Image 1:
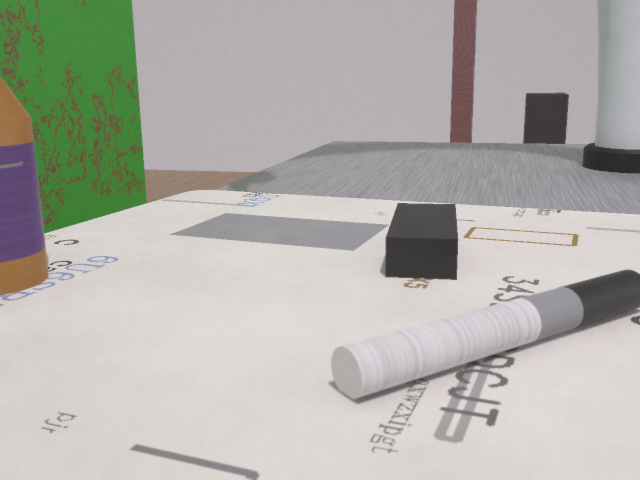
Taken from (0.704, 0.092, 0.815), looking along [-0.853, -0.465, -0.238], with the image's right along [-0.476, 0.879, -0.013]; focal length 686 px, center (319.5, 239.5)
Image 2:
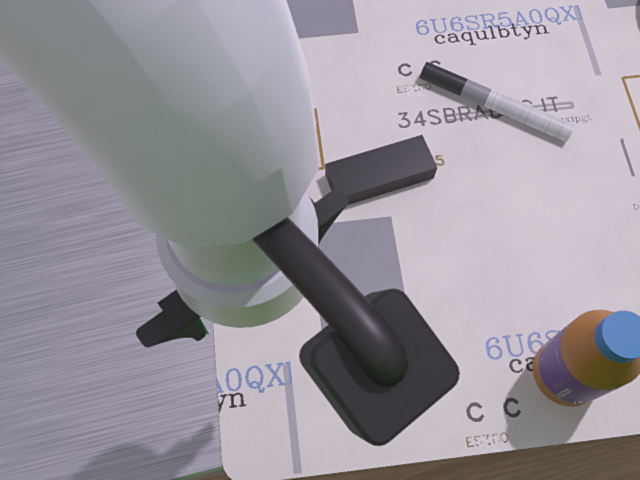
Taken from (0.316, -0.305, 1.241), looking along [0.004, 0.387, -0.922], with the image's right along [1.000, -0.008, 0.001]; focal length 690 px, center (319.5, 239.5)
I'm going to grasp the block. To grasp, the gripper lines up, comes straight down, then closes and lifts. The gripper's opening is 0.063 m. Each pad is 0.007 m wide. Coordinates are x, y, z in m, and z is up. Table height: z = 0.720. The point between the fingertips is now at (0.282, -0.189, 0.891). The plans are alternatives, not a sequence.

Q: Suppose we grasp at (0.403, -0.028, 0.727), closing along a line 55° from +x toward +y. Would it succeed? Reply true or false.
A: false

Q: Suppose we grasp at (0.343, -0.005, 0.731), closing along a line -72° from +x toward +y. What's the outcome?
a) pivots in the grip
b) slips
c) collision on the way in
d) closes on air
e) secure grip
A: c

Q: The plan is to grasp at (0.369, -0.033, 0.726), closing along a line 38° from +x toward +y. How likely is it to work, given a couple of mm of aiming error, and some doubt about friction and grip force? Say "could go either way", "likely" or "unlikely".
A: unlikely

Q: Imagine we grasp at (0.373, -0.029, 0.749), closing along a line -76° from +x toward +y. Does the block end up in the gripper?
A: No.

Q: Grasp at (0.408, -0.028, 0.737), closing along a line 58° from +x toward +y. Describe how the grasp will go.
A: It slips out as the fingers close.

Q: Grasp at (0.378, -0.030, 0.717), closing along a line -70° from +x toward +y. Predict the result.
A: A finger hits the table on the way in.
